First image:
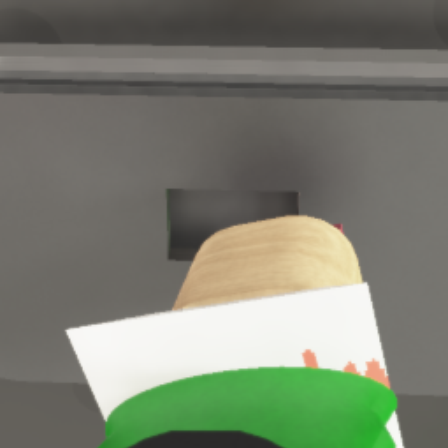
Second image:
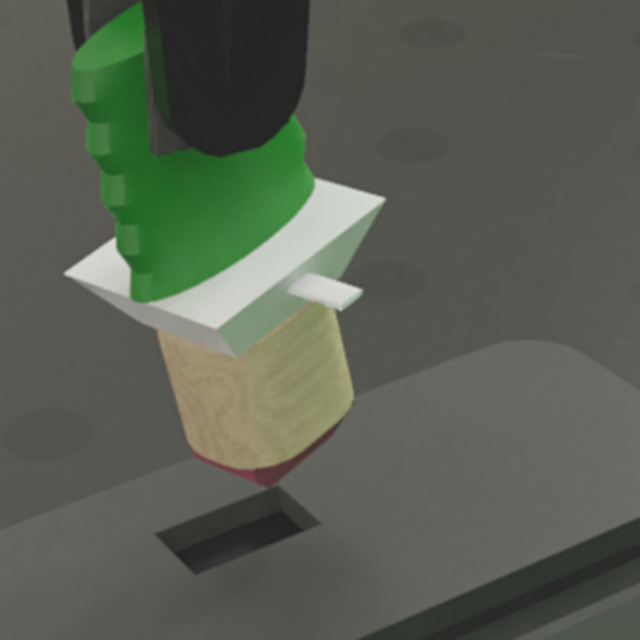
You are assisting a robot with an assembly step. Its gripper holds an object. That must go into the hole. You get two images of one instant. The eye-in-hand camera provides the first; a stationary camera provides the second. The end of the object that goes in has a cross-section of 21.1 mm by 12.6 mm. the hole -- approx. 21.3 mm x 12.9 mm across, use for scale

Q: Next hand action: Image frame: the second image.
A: Swing the object's tail end 7° right and 4° away from the camera, pivoting on its tip. Roll it 17° clockwise, as seen from its tail end. Move the object 7 mm left and 3 mm toward the camera. Then push it straight in.
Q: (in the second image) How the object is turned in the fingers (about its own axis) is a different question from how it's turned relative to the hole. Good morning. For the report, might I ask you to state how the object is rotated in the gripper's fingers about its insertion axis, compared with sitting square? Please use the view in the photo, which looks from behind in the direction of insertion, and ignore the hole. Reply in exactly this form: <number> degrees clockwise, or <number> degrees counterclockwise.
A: 17 degrees counterclockwise
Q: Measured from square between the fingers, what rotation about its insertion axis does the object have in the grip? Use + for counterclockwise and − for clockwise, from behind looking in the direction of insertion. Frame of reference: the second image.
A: 17°
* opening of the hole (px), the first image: (232, 227)
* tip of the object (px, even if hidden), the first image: (282, 260)
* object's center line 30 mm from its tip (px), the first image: (253, 375)
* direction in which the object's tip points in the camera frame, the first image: [0.20, -0.54, 0.82]
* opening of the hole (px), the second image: (238, 528)
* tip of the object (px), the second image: (280, 453)
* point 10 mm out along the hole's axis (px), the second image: (231, 472)
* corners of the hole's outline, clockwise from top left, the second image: (153, 533), (278, 485), (322, 524), (194, 575)
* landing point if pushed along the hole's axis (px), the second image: (286, 511)
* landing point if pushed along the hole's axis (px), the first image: (281, 230)
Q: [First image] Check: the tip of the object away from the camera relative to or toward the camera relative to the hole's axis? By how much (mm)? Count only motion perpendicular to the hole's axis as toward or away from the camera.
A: away, 1 mm
